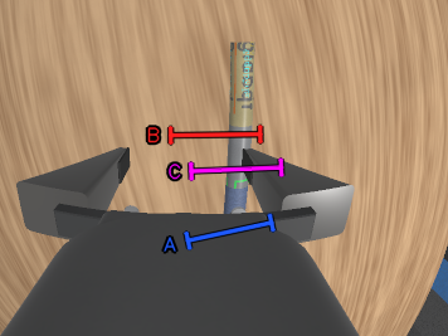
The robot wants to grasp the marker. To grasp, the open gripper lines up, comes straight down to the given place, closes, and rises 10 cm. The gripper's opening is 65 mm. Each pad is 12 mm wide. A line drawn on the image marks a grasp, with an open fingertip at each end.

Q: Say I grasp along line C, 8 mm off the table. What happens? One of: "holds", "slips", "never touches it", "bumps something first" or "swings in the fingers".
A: holds
